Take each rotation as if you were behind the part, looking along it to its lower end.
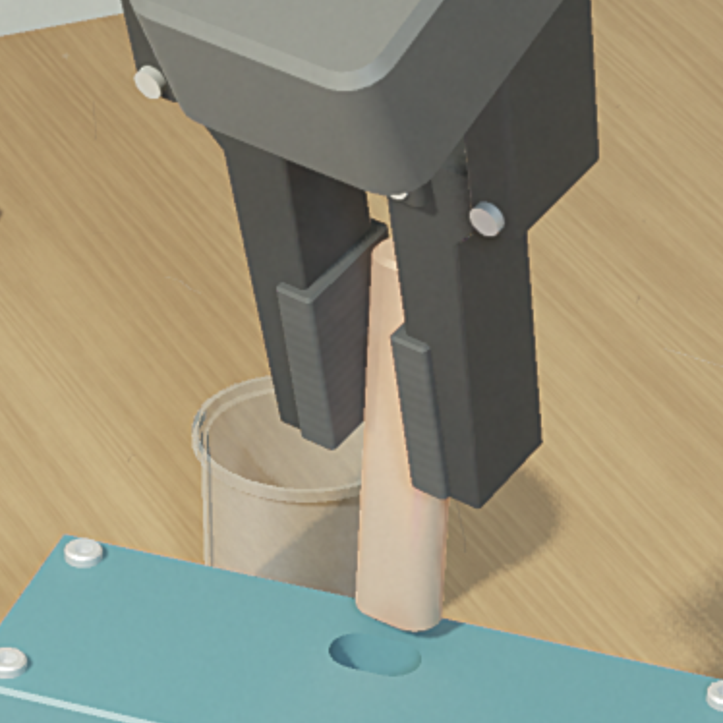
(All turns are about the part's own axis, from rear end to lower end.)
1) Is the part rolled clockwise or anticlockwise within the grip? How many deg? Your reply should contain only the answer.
anticlockwise, 4°
